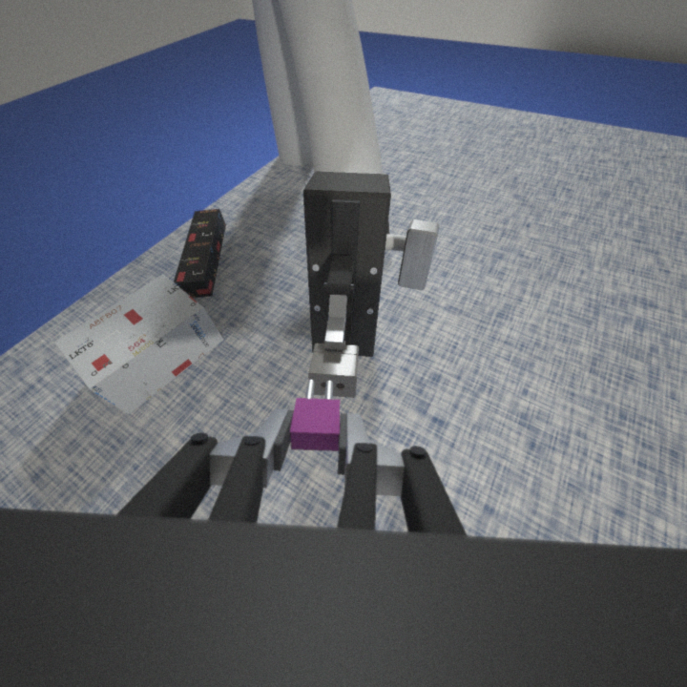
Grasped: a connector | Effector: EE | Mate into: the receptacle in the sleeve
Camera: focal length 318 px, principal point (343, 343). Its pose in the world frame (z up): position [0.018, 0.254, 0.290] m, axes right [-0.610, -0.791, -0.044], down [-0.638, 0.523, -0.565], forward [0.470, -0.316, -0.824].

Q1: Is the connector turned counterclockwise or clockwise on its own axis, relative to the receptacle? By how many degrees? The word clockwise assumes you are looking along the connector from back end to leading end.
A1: 2° clockwise

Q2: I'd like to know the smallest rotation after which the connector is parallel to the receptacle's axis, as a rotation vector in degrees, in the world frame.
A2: [-6, -5, -4]

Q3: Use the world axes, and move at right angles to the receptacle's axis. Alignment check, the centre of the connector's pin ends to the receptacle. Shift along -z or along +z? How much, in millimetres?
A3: 17 mm -z

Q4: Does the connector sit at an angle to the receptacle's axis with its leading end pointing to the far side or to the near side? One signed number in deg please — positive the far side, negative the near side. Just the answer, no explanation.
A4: 9

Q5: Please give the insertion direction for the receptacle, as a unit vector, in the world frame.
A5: [0.72, -0.64, -0.27]

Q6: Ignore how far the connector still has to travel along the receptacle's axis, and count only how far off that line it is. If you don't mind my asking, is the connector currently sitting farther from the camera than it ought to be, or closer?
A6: closer

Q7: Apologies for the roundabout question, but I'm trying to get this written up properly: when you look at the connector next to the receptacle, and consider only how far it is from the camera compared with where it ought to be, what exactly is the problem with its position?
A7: It's too close to the camera

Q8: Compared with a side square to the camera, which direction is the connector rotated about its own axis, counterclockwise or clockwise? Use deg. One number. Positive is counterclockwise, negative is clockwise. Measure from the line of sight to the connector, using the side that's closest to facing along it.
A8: 3

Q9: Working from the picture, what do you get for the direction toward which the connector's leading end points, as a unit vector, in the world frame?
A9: [0.74, -0.54, -0.41]

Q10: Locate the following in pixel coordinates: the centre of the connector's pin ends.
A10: (320, 383)

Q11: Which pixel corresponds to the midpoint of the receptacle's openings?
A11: (332, 386)

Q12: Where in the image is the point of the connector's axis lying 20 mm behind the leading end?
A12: (317, 415)

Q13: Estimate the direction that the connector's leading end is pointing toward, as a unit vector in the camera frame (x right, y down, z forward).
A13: [0.00, -0.52, 0.85]

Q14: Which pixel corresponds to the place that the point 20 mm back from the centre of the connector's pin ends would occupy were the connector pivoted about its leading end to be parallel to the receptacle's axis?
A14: (313, 420)

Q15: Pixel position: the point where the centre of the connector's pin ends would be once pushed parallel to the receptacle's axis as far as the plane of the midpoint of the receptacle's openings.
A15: (324, 360)
